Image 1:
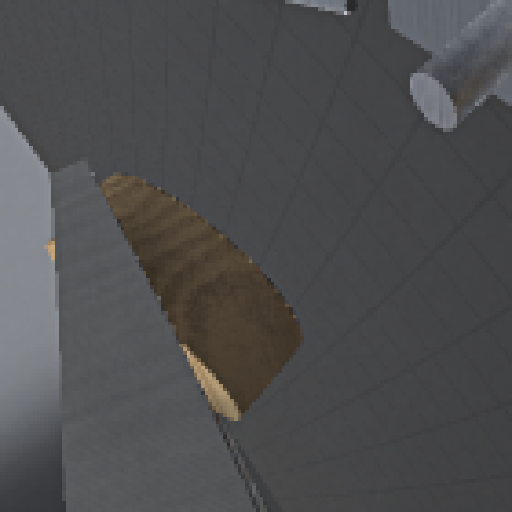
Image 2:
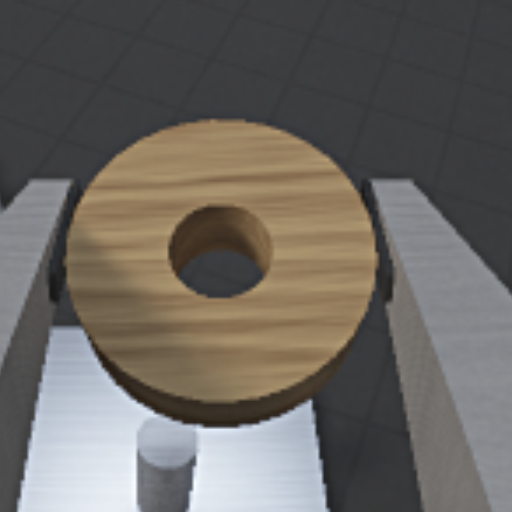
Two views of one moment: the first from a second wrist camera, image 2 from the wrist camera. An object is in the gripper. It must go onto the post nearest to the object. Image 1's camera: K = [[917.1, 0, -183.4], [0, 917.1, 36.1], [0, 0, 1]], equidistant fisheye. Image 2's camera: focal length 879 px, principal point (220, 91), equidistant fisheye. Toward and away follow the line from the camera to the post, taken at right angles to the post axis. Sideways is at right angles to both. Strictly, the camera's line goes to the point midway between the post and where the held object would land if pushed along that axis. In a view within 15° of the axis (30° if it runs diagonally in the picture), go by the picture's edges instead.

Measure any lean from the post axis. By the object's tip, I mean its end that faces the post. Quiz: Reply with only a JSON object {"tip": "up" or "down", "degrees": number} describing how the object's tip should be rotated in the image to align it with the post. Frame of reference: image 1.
{"tip": "down", "degrees": 13}
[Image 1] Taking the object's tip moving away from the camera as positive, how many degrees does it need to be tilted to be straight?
-2°
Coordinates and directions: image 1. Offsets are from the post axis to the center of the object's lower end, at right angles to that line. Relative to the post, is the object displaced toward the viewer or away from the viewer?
Toward the viewer
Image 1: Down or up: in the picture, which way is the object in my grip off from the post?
up
